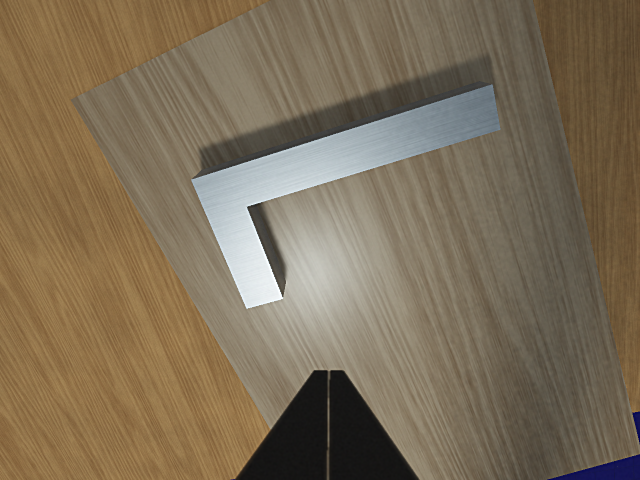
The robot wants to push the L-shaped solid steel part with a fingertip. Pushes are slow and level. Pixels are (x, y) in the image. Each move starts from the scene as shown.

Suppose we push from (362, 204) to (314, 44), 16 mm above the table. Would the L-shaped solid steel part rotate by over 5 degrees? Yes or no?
Yes

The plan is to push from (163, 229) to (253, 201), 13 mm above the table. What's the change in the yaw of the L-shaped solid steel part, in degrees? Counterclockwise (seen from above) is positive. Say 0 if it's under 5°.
0

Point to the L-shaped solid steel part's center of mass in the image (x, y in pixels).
(314, 180)
